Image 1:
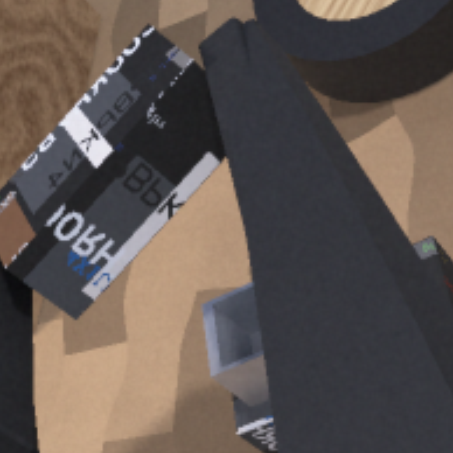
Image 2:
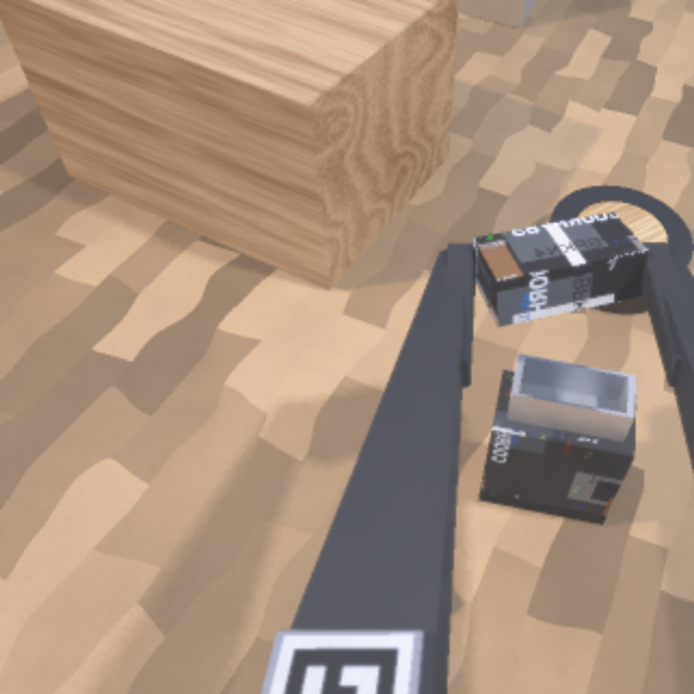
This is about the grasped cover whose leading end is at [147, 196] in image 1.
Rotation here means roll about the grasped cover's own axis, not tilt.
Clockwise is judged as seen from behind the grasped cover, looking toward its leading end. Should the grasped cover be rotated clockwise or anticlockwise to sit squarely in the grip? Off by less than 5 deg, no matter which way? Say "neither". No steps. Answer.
clockwise
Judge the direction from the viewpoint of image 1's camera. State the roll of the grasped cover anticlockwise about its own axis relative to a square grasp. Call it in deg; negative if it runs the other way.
18
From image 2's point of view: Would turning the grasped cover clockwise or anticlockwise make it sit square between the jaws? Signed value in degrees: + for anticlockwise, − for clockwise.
-18
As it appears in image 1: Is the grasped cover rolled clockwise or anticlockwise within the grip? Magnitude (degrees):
18 deg anticlockwise
